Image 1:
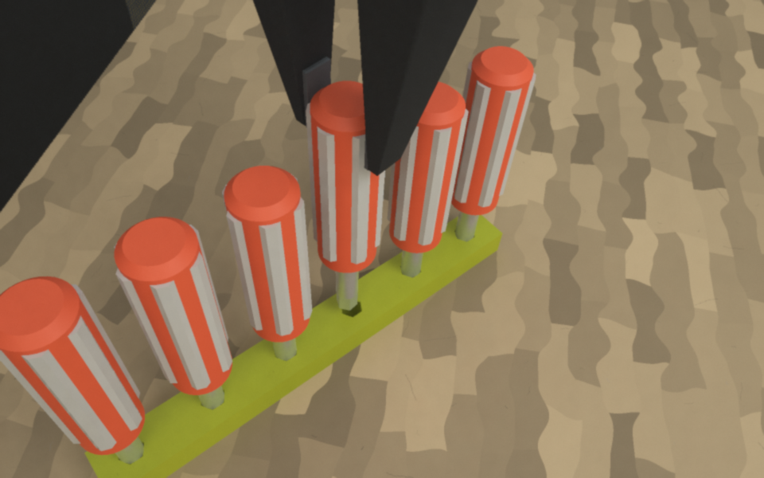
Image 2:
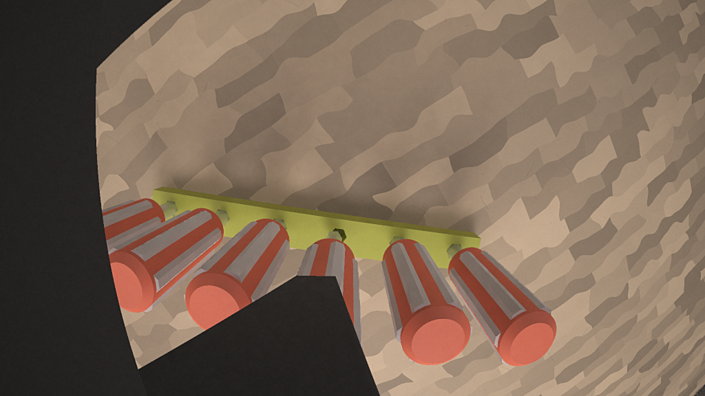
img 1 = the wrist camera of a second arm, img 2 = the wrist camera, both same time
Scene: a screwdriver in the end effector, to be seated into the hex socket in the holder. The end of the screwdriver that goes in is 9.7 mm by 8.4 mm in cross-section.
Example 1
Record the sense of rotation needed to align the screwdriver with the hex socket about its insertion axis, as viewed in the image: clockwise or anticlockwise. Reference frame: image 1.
clockwise
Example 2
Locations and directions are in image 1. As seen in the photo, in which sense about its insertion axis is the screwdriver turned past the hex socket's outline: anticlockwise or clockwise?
anticlockwise
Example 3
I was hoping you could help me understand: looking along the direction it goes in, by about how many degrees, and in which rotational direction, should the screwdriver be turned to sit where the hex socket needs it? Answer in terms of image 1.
8° clockwise
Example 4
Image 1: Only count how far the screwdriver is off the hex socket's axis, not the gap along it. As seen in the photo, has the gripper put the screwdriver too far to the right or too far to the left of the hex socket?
It has put it too far to the left.
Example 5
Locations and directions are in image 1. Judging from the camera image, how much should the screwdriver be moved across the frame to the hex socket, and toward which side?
2.0 mm toward the right
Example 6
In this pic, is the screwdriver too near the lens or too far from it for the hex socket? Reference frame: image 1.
Too near
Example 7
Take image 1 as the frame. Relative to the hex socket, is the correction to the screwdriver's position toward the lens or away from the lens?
Away from the lens
